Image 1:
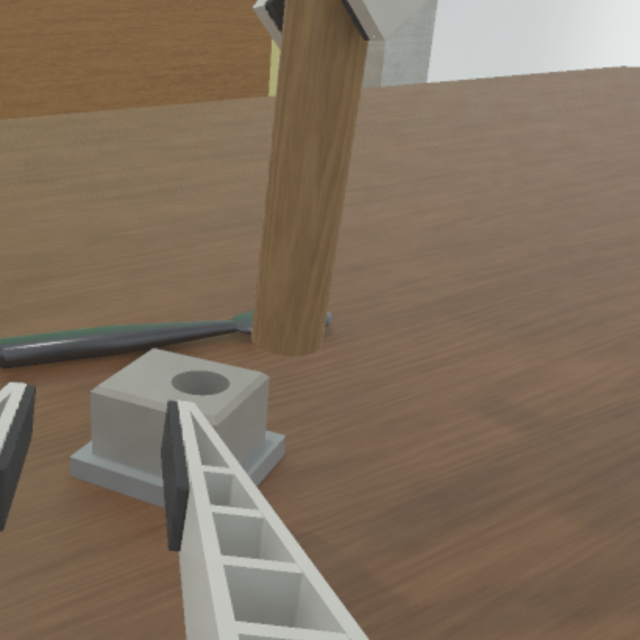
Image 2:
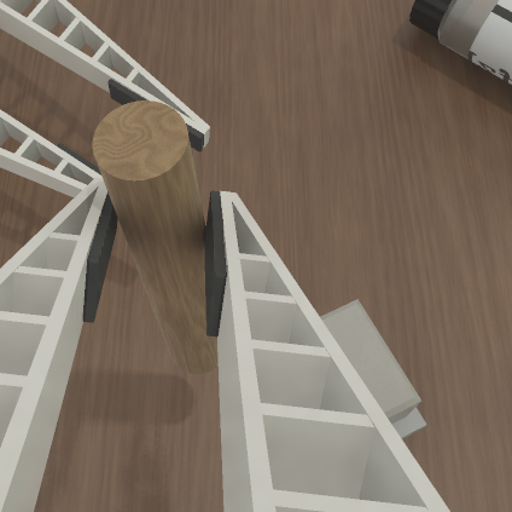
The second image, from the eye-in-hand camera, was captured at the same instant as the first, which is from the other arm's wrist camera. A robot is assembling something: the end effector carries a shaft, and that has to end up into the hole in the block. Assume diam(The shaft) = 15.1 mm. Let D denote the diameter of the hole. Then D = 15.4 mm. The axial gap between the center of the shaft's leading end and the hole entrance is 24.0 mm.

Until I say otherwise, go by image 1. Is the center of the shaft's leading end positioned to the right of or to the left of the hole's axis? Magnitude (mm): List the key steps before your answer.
Tip at [286, 339], hole at [200, 382]
Gap along the axis ≈ 24.0 mm
Pushed straight in, it lands at [279, 437]
Its miss has a component of 80.9 px to the right
Scale that way ≈ 4.14 px/mm
Offset = 80.9 / 4.14 = 19.5 mm
Answer: Right, 19.5 mm

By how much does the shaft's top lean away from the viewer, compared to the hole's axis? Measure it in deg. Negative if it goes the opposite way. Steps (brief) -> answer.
If it were straight, the shaft would be seen about 68° from end-on
It's seen about 63° from end-on
Its top leans 68 - 63 = 5° toward the viewer, so its tip points away from the viewer
Answer: -5

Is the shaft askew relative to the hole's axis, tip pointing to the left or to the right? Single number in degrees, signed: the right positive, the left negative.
-2

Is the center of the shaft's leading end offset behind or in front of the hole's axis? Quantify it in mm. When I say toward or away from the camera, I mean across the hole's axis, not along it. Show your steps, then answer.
Image 1: tip at [286, 339], hole at [200, 382]
Image 2: tip at [197, 344], hole at [317, 384]
Let g be the gap along the axis, d the offset away from image 1's camera, and s the offset to the right in image 1
s ≈ 19.5 mm
In image 1 it looks 9.9 mm out along the axis: 0.91 g + 0.42 d - 0.02 s = 9.9
In image 2 it looks -30.2 mm across the axis (right is positive): 0.98 d - 0.19 s = -30.2
Solving: g = 23.8 mm, d = -27.0 mm
Answer: In front, 27.0 mm
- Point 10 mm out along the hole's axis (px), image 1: [201, 347]
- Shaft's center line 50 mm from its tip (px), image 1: [317, 99]
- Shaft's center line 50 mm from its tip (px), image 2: [173, 257]
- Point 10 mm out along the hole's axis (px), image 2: [322, 374]
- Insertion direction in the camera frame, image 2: [0.04, 0.53, 0.85]
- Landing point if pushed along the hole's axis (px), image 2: [197, 371]
